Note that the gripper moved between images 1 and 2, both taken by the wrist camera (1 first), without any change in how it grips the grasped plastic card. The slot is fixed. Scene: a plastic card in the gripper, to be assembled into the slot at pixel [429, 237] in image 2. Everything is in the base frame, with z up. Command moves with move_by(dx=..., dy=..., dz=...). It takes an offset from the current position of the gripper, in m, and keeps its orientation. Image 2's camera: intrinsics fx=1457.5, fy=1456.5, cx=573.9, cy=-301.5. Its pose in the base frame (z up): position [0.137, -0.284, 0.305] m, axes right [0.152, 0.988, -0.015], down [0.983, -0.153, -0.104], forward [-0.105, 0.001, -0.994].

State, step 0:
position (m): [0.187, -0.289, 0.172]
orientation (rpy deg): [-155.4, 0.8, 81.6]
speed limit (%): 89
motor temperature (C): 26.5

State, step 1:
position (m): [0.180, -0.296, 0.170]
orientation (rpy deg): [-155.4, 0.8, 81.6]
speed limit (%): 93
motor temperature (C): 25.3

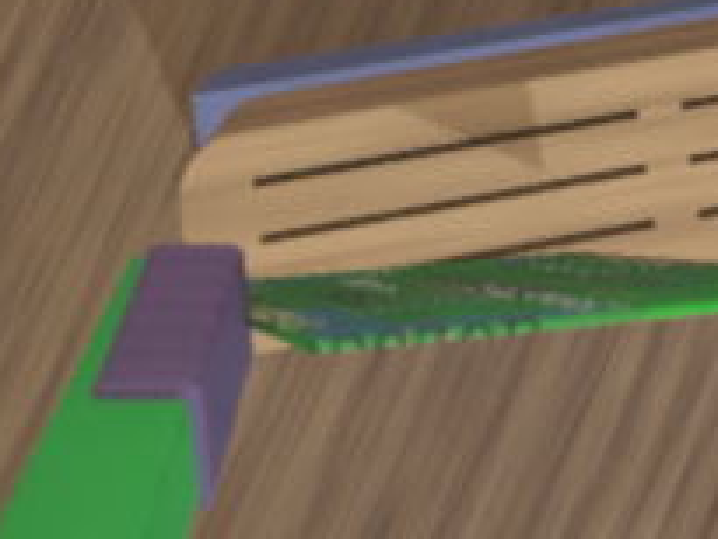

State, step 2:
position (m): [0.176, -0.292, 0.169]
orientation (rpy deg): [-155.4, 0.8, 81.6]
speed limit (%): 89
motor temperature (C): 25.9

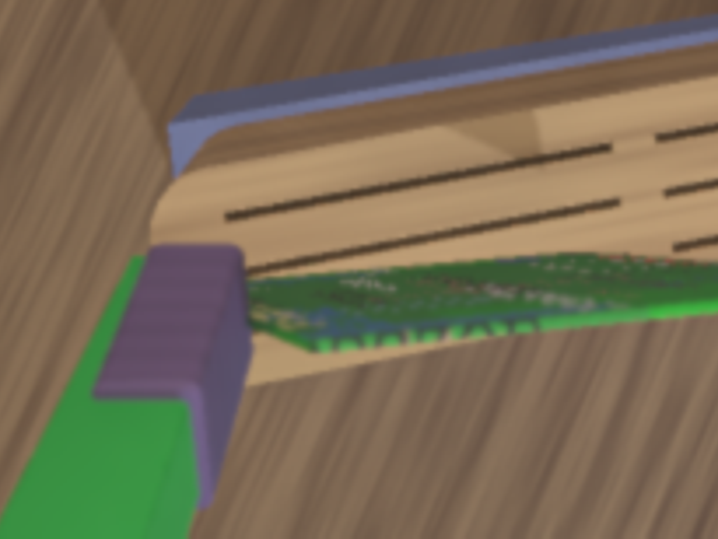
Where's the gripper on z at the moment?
0.169 m
